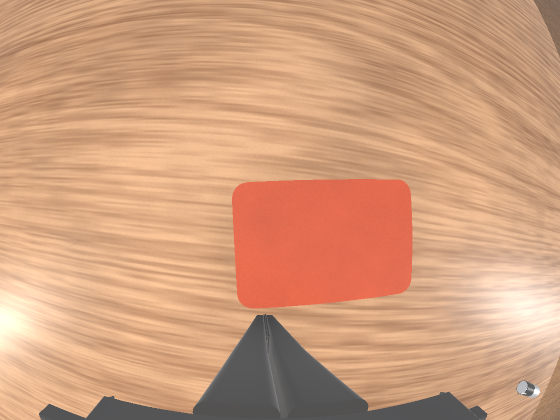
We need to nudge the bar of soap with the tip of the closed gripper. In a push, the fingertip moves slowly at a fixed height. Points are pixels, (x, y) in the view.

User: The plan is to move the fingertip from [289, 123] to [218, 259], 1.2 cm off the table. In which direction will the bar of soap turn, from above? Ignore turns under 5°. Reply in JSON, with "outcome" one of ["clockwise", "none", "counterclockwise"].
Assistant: {"outcome": "counterclockwise"}

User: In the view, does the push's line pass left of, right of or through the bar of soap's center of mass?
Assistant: Left of it

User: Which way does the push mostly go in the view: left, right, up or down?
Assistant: down
